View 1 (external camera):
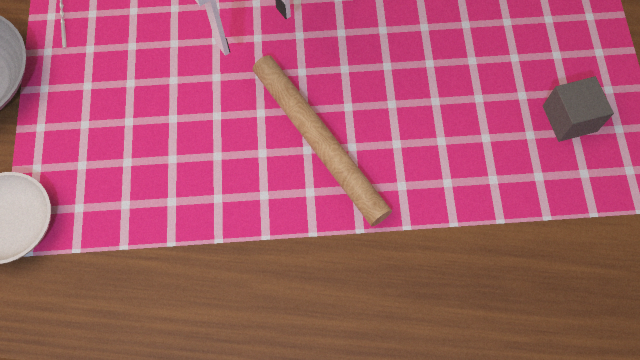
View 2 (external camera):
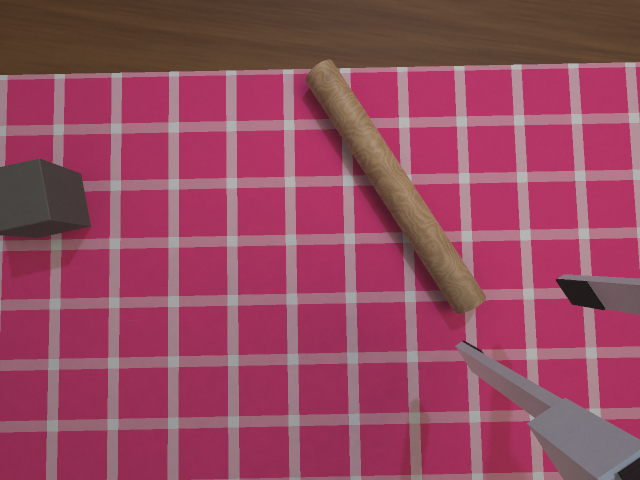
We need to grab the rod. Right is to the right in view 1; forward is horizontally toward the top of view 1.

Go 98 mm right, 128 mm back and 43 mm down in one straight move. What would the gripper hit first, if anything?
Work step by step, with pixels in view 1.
Path of the gripper's tip: [253, 30] to [356, 169]
Height above the table: 69 mm to 26 mm
Nothing is in the way.
Answer: Nothing
